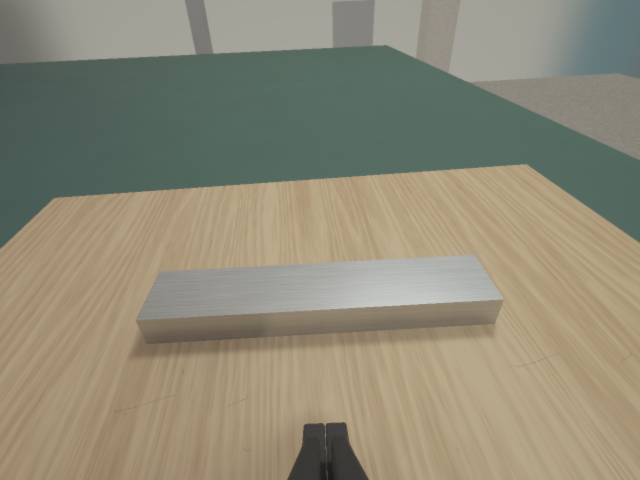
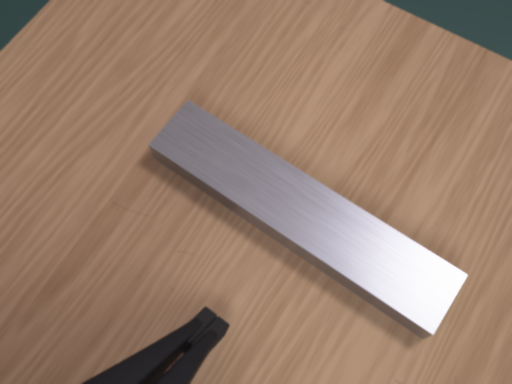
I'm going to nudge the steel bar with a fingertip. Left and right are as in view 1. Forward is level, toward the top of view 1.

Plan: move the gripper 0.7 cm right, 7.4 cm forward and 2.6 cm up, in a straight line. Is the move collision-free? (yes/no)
yes

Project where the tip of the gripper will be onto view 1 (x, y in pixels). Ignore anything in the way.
(336, 237)

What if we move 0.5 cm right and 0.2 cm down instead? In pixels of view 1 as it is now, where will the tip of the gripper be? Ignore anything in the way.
(340, 439)

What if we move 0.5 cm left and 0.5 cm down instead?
(310, 444)

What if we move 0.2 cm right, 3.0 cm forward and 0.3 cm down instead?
(330, 363)

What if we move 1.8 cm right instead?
(380, 435)
